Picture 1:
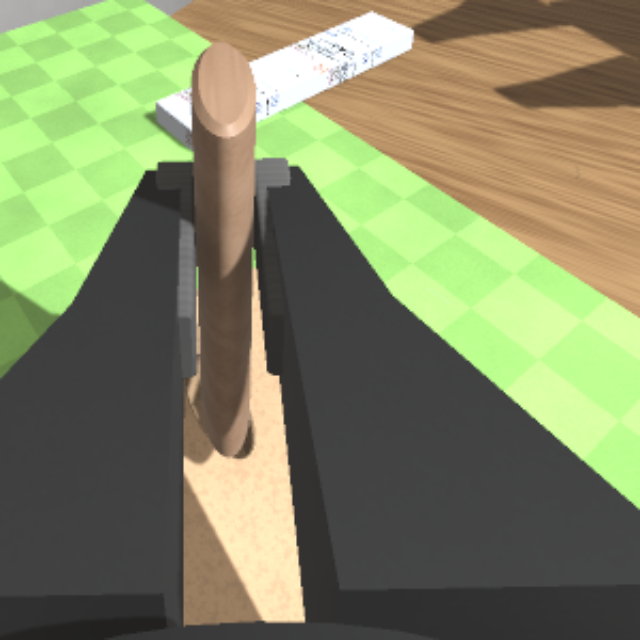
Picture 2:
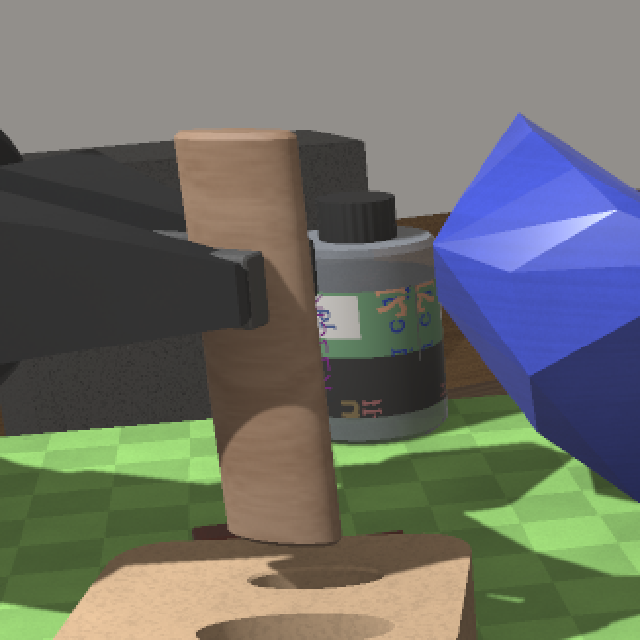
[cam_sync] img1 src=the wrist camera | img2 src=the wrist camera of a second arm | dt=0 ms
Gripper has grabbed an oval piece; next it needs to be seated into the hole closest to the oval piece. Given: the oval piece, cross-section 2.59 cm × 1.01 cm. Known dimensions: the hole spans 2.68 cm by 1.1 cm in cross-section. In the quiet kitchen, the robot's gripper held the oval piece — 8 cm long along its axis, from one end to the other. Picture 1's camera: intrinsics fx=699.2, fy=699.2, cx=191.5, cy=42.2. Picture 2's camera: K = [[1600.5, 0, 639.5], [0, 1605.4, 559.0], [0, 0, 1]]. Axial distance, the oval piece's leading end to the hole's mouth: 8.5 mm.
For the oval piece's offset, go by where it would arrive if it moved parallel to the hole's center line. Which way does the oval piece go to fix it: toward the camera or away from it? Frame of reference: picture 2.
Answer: Toward the camera, 1 mm.
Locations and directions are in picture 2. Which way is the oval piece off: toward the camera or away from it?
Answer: Away from the camera, 1 mm.
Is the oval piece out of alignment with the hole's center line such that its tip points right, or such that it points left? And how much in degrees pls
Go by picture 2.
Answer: right, 1°
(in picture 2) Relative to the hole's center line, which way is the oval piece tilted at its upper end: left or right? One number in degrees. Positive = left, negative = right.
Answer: 1
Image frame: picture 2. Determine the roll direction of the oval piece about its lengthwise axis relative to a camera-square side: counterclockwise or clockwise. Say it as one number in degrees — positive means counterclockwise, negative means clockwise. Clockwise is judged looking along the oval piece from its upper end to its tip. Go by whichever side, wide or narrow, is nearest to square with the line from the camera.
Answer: -35
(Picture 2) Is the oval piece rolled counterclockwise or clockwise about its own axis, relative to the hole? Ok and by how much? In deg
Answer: clockwise, 23°
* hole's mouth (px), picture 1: (217, 400)
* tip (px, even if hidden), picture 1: (225, 398)
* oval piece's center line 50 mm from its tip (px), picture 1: (224, 223)
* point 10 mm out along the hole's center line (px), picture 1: (216, 371)
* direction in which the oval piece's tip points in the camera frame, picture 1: [0.03, 0.87, 0.50]
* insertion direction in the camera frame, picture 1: [0.03, 0.87, 0.48]
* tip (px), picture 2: (285, 538)
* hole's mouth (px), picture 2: (316, 577)
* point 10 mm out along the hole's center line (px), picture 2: (311, 531)
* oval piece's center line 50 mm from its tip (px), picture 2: (254, 292)
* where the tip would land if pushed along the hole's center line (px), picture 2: (289, 577)
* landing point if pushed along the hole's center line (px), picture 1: (225, 423)
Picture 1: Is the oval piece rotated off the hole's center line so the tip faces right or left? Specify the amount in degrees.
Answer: 0°
